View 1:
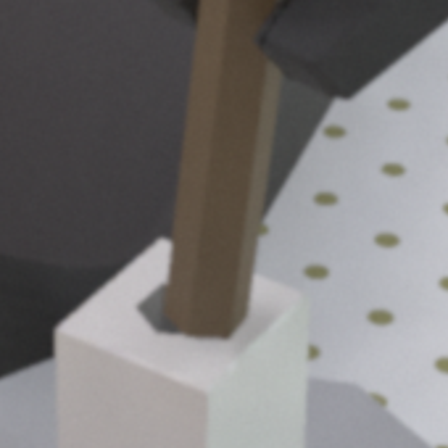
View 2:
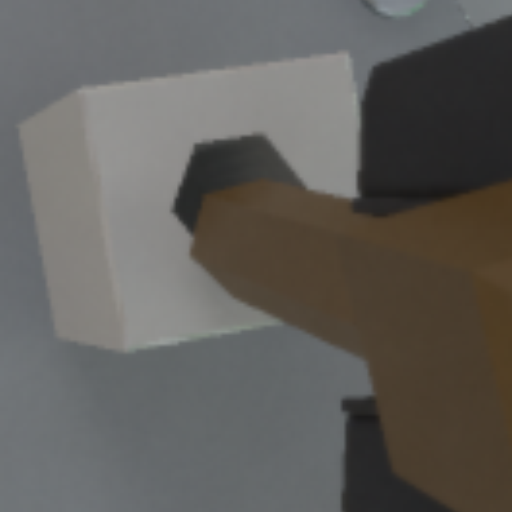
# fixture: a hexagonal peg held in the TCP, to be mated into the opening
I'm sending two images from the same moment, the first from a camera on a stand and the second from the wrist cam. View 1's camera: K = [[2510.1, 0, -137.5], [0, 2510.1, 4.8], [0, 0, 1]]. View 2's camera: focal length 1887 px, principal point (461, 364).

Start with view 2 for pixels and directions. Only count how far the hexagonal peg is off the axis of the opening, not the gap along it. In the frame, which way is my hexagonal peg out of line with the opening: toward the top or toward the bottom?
bottom
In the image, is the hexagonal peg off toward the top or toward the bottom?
Bottom
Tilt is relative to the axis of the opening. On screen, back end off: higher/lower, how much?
Lower, 6°
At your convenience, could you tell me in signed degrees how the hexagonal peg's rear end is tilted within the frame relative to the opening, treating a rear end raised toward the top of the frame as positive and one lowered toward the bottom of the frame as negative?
-6°
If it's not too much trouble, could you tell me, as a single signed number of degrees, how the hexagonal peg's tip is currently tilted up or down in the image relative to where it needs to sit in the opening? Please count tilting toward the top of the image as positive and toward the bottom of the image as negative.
+6°
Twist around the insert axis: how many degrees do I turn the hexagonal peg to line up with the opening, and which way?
6°, clockwise
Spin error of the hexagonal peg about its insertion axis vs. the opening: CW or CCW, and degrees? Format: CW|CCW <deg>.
CCW 6
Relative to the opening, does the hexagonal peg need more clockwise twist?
Yes.
